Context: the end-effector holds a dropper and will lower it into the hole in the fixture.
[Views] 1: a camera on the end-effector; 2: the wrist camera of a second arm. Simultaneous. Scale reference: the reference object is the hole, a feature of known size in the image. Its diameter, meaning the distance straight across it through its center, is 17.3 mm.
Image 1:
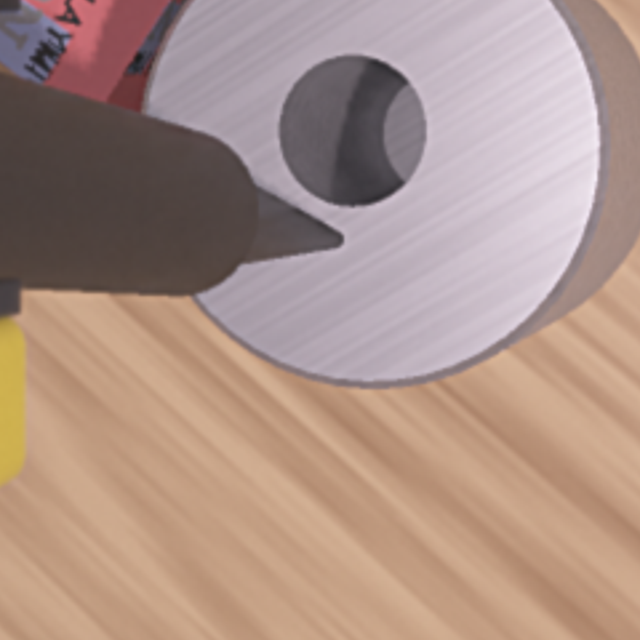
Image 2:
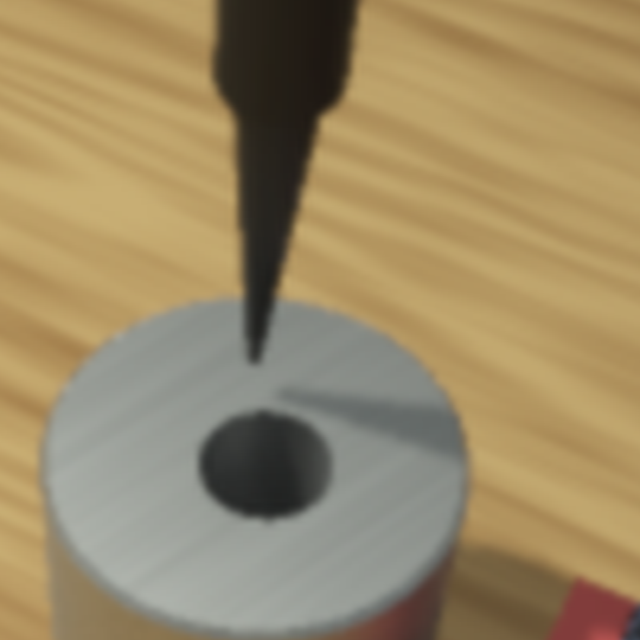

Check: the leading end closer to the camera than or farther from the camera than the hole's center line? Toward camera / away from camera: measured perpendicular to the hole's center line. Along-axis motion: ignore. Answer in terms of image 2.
Farther
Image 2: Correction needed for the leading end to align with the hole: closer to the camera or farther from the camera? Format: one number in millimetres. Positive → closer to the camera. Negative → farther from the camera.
11.7
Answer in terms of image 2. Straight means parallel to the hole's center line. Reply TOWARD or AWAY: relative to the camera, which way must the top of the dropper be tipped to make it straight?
AWAY
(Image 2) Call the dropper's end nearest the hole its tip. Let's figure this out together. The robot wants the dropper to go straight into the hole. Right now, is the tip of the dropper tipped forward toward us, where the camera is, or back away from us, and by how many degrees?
Back away from us, 5.1 degrees.
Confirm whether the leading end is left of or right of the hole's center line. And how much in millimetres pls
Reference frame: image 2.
2.5 mm left
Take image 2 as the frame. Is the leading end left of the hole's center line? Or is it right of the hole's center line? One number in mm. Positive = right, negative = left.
-2.5
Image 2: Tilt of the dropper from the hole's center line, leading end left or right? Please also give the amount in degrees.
0.9° left
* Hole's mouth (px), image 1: (351, 130)
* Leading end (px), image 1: (335, 239)
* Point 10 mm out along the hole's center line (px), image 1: (327, 130)
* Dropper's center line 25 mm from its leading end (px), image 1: (268, 228)
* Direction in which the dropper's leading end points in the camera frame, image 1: [0.32, 0.08, 0.95]
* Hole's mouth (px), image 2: (265, 464)
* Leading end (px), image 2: (254, 357)
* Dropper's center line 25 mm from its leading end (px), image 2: (265, 232)
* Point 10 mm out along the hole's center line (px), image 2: (269, 415)
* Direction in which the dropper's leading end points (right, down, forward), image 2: [0.03, 0.44, 0.90]
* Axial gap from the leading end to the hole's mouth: 6.7 mm
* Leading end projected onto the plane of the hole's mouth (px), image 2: (251, 391)
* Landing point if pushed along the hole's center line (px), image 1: (350, 236)
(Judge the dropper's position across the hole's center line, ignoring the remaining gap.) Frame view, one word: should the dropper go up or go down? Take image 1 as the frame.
up
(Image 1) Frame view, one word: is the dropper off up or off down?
down
